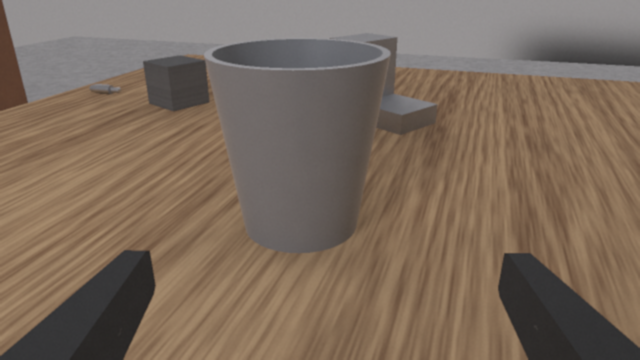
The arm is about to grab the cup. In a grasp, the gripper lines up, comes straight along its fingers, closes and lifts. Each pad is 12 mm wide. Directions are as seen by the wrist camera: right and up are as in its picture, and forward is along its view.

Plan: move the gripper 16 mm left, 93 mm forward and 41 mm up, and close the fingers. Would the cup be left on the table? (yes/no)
yes

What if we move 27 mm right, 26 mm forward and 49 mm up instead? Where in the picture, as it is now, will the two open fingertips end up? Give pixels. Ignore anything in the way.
(278, 76) and (562, 77)

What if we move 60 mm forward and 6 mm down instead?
(211, 253) and (437, 255)
